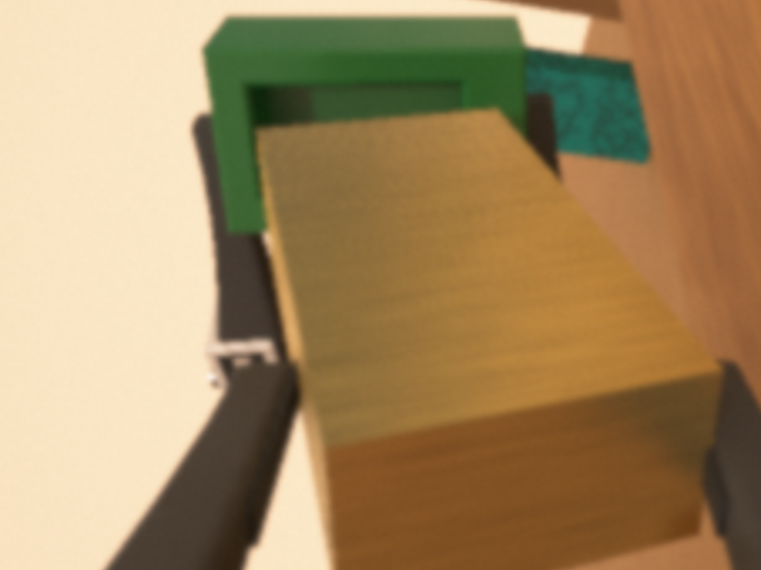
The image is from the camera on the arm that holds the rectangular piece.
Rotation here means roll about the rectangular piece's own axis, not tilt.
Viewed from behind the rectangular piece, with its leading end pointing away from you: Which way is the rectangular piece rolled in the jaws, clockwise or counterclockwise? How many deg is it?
0 degrees
